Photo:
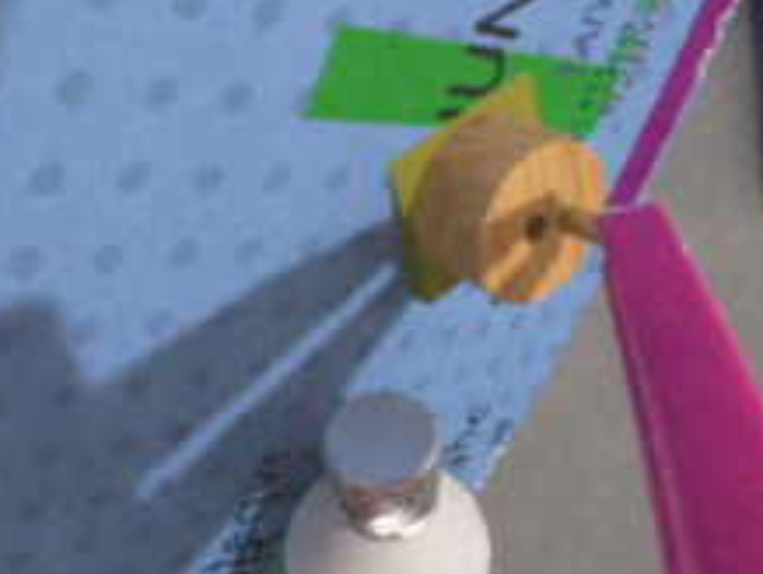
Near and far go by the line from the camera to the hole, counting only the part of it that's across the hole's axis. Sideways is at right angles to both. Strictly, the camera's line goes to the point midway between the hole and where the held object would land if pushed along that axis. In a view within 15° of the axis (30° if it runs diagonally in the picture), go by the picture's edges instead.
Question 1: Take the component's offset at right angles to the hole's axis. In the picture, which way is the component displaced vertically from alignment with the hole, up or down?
Up
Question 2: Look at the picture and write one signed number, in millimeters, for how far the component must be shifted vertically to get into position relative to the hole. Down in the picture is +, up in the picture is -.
+4.9 mm
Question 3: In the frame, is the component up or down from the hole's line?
It's up from the line in the frame.
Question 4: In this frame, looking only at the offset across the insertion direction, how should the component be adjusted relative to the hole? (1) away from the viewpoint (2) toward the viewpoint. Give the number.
2
